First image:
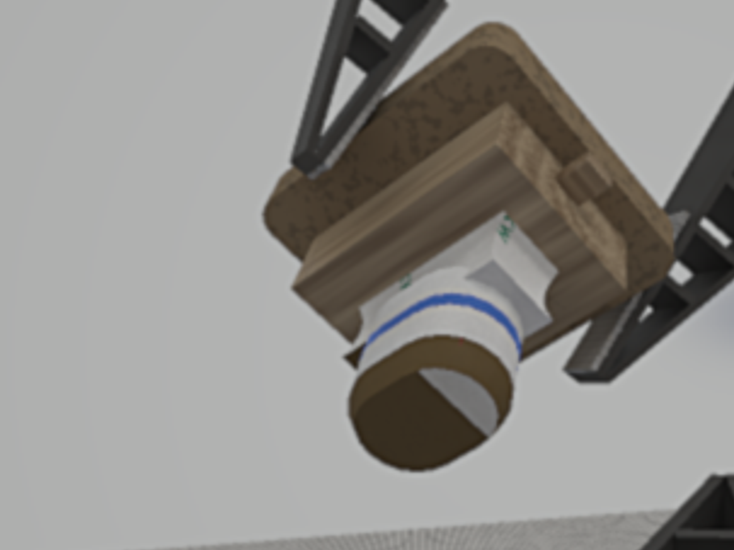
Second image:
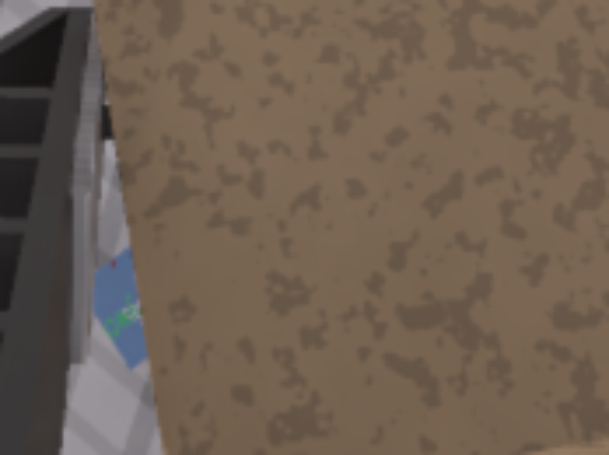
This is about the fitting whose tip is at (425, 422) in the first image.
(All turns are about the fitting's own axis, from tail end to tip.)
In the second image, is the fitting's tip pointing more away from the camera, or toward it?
Away
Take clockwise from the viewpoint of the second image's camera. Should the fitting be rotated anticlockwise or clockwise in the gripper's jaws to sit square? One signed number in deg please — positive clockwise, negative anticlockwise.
+10
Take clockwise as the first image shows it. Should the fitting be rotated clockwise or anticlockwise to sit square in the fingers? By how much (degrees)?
10° anticlockwise
